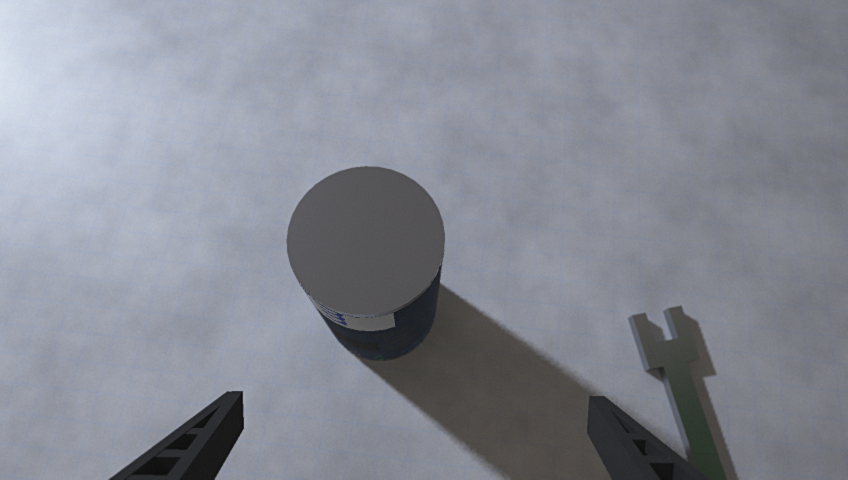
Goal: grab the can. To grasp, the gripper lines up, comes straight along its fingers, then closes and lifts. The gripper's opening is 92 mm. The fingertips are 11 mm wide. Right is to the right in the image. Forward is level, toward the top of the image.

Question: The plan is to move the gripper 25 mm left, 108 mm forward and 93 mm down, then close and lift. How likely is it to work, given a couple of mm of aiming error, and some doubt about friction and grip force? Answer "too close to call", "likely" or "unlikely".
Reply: too close to call

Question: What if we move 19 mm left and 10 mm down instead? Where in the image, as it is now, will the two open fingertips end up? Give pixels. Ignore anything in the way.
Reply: [187, 412] and [512, 416]

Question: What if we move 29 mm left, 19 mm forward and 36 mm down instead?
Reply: [191, 359] and [467, 363]

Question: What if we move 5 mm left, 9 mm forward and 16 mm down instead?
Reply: [244, 382] and [554, 386]
